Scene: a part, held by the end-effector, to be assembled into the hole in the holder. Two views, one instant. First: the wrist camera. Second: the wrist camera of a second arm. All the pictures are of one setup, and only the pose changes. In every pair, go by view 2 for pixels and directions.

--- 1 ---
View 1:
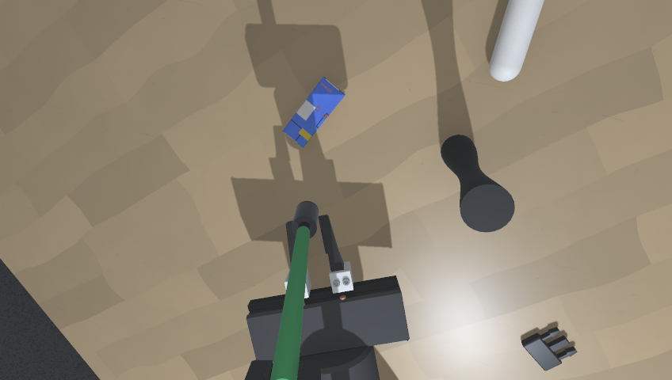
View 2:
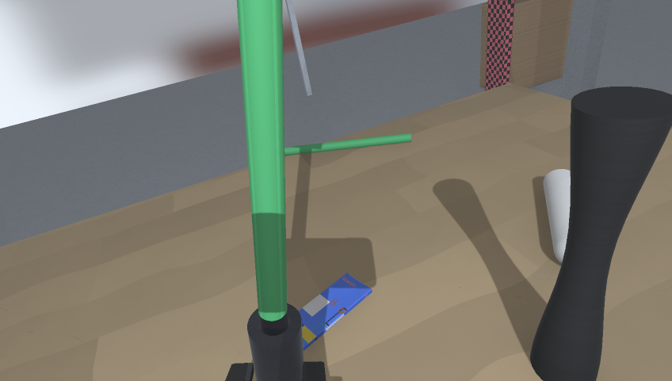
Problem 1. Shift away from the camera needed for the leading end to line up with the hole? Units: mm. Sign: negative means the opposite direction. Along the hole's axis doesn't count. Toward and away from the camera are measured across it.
0
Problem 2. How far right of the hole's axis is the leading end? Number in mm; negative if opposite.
0

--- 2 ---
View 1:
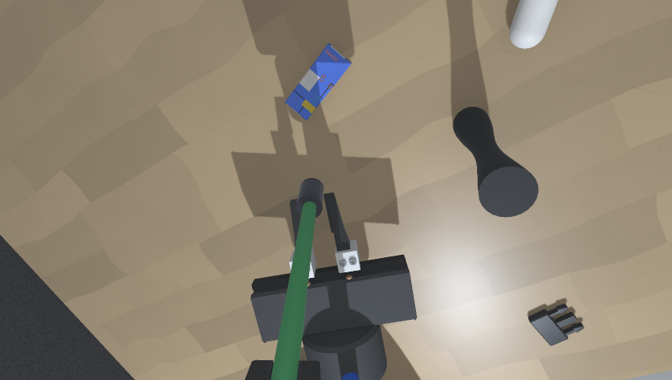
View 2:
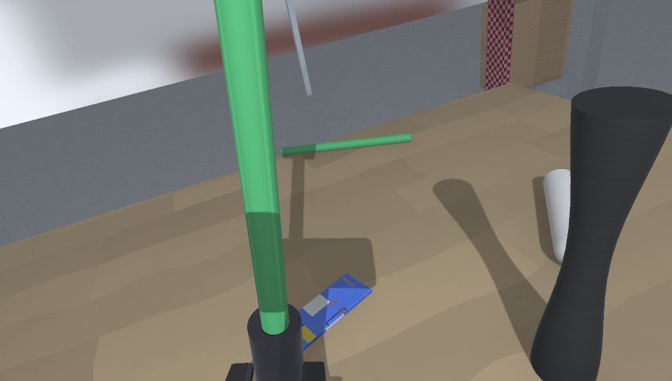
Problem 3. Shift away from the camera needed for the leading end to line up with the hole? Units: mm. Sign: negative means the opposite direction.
0
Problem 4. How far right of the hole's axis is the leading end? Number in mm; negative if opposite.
0

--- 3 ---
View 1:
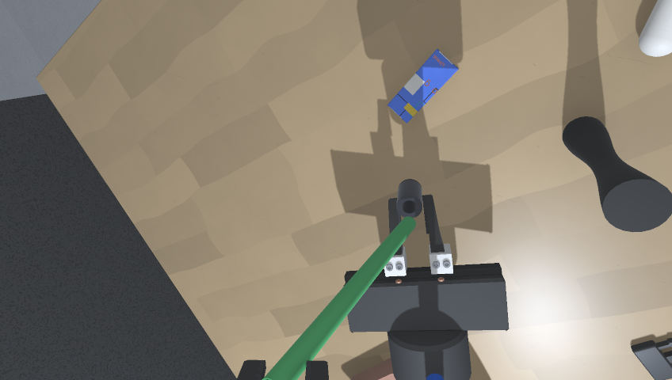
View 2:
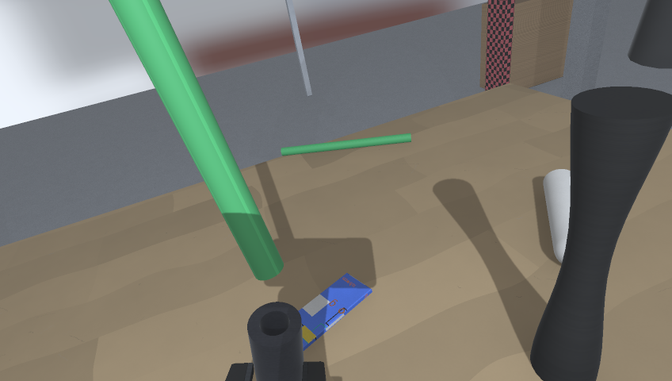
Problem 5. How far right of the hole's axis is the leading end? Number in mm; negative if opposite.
0

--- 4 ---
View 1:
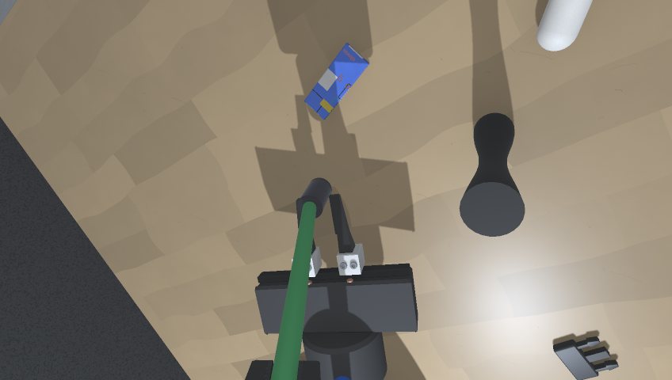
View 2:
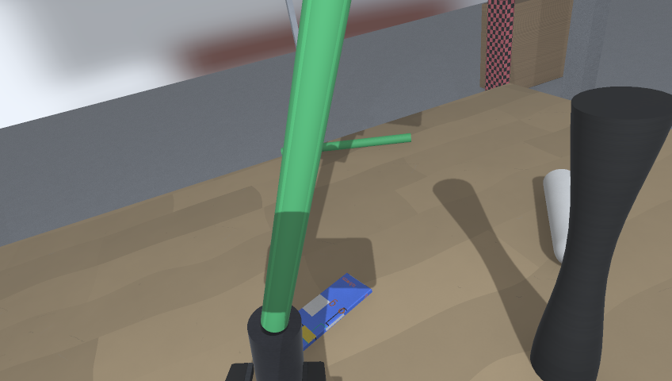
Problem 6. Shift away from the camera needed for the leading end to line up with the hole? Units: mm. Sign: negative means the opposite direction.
0
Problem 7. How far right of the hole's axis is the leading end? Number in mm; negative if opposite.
0

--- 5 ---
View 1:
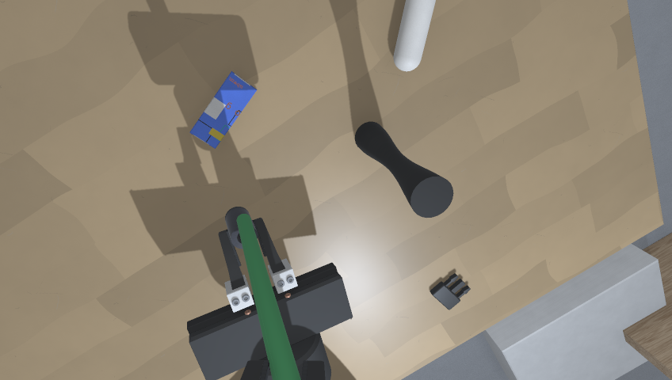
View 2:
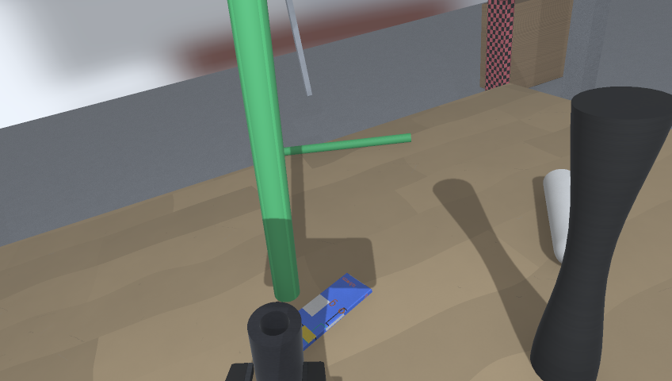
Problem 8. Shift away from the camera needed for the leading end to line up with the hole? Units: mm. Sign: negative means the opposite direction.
-13
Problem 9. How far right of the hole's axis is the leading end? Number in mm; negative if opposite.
6

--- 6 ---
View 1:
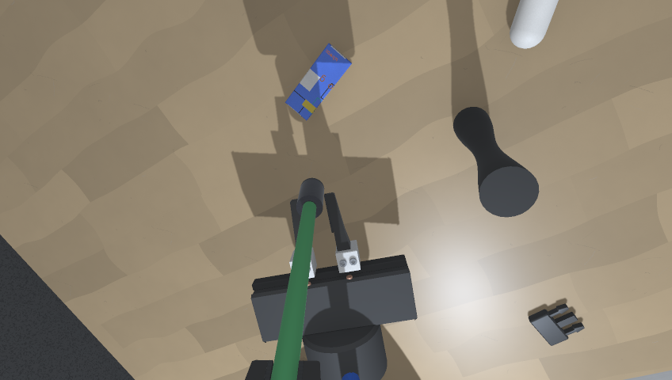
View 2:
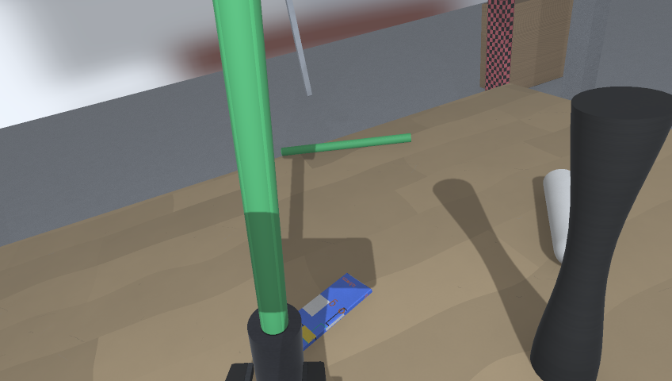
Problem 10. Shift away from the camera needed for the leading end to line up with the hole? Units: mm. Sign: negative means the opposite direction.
0
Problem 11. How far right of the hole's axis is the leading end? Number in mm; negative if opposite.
0
